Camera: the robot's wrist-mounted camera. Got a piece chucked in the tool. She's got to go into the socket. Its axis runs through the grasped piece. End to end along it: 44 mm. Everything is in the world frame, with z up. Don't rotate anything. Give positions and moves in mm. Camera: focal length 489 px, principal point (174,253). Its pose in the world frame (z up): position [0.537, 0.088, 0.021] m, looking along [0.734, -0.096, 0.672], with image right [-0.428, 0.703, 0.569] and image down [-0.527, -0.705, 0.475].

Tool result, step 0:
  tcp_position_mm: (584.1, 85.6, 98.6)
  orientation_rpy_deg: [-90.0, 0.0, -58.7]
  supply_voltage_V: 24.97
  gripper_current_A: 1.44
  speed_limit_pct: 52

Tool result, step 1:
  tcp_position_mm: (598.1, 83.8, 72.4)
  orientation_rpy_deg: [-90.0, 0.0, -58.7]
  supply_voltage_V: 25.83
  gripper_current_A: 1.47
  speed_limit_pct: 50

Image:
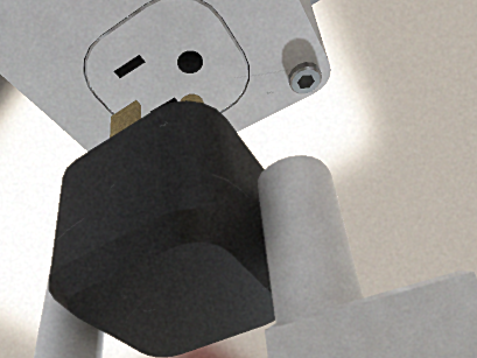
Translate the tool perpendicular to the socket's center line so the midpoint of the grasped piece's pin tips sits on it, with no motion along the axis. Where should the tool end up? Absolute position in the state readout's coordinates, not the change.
(598.0, 83.9, 72.2)
